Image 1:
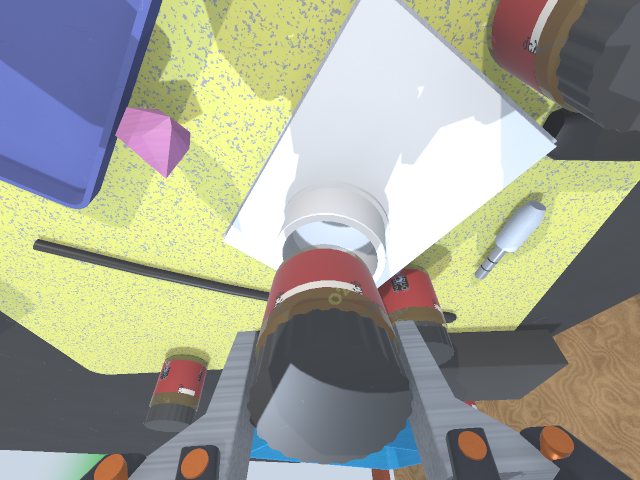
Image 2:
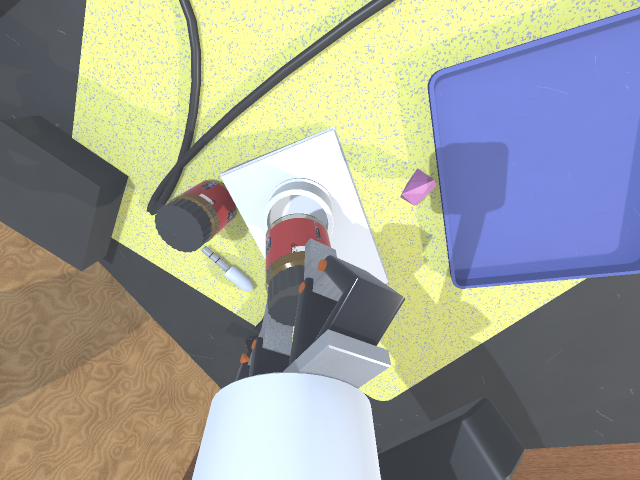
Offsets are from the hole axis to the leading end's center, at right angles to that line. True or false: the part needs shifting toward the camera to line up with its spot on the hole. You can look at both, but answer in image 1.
False
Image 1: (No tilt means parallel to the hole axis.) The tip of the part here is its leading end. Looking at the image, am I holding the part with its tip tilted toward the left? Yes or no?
Yes
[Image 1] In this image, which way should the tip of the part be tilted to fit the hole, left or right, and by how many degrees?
Right, 7 degrees
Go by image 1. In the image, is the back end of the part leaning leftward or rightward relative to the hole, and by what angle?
Rightward, 7°
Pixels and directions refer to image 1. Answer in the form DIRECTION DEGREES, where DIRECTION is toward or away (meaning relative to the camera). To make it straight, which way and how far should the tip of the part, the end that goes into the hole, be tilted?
toward 19
